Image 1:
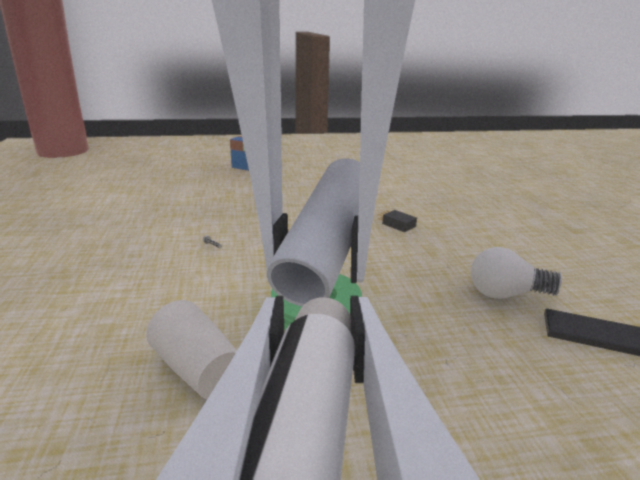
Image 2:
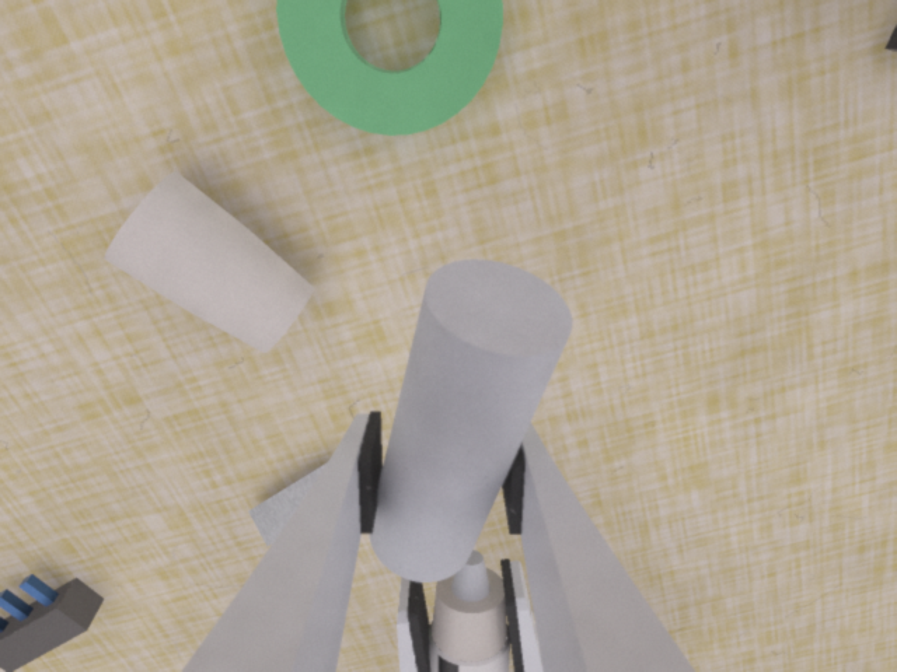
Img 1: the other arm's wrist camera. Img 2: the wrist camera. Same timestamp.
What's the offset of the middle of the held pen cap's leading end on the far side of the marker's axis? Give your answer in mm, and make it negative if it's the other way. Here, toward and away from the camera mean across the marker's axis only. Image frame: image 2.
-3.5
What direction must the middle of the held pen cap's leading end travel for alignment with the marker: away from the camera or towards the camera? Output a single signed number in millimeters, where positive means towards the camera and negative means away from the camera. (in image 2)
-3.5
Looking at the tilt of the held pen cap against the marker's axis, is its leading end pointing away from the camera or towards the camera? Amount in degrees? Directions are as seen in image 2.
Away, 22°
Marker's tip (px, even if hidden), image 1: (327, 309)
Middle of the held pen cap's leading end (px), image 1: (297, 283)
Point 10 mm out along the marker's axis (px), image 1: (331, 293)
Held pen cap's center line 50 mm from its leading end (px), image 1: (344, 190)
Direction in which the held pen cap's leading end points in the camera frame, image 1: [-0.32, 0.62, -0.71]
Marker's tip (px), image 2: (471, 557)
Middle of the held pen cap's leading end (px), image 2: (421, 532)
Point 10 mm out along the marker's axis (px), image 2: (472, 514)
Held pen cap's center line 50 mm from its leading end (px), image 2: (487, 338)
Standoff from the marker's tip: 8.3 mm
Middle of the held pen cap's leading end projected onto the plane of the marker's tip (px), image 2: (421, 568)
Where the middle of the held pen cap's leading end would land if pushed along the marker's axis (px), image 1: (292, 296)
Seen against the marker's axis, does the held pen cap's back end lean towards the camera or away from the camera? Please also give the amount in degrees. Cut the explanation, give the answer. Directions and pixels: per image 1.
Towards, 24°
